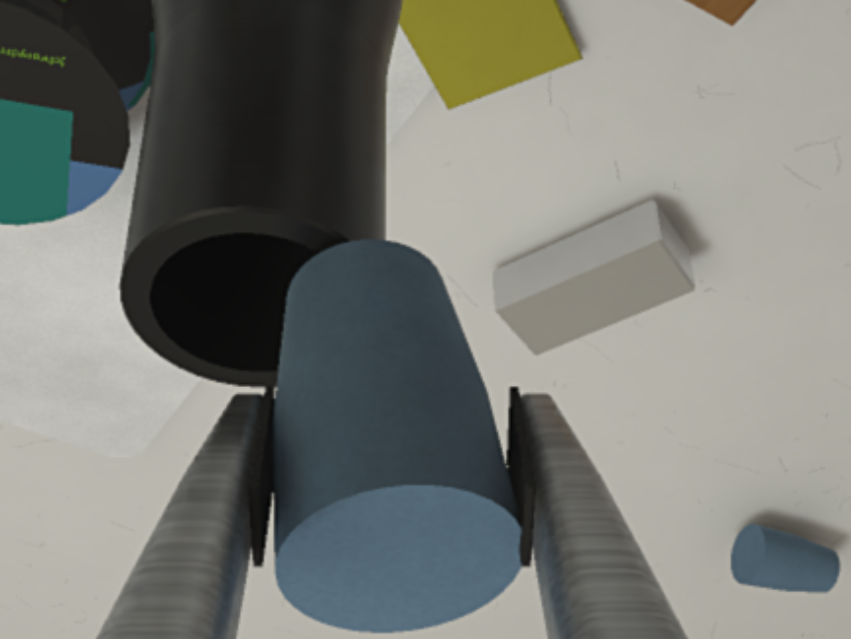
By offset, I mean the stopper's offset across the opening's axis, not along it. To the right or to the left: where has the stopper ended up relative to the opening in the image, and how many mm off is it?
To the right, 11.8 mm
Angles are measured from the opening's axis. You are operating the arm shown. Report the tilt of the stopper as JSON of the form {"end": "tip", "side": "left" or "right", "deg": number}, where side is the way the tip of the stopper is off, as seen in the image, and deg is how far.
{"end": "tip", "side": "left", "deg": 6}
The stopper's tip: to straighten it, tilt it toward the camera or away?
Toward, by 4°.
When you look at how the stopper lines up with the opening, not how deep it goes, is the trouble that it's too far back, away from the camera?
No
